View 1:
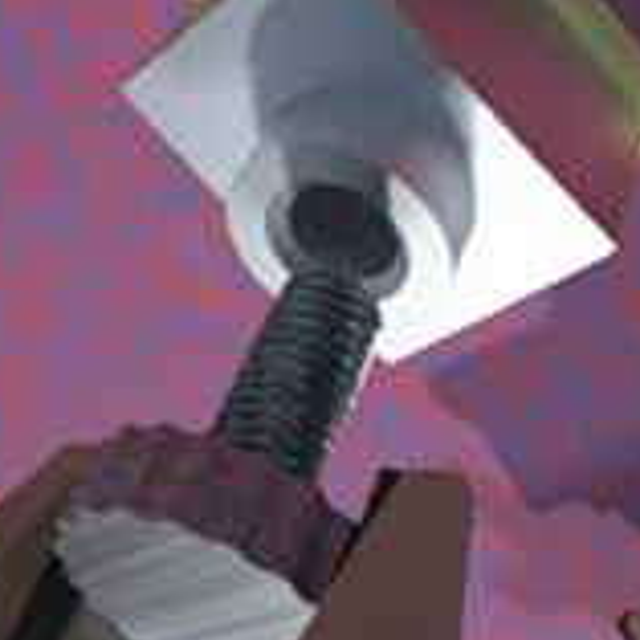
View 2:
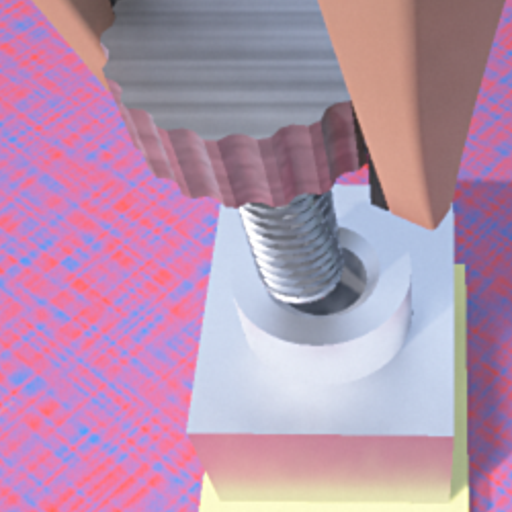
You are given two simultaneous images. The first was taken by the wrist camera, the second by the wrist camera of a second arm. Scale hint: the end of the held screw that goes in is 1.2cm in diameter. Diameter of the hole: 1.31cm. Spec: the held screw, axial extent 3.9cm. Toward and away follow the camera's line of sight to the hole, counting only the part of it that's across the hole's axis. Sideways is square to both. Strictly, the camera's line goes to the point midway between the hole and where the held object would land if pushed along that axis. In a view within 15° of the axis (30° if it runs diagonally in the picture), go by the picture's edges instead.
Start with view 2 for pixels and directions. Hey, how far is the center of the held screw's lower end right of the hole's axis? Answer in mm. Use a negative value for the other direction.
-2.7

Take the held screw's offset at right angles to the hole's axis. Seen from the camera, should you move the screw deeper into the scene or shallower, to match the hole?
Deeper

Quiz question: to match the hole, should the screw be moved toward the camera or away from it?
Away from it
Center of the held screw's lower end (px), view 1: (334, 305)
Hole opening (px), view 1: (336, 244)
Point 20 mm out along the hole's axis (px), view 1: (268, 376)
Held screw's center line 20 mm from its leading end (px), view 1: (268, 448)
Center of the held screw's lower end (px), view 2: (301, 270)
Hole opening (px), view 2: (321, 270)
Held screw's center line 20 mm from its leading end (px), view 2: (277, 168)
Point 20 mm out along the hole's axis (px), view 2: (305, 171)
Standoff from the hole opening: 4.9 mm
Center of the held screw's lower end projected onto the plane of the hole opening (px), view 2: (305, 291)
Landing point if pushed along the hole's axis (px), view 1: (349, 275)
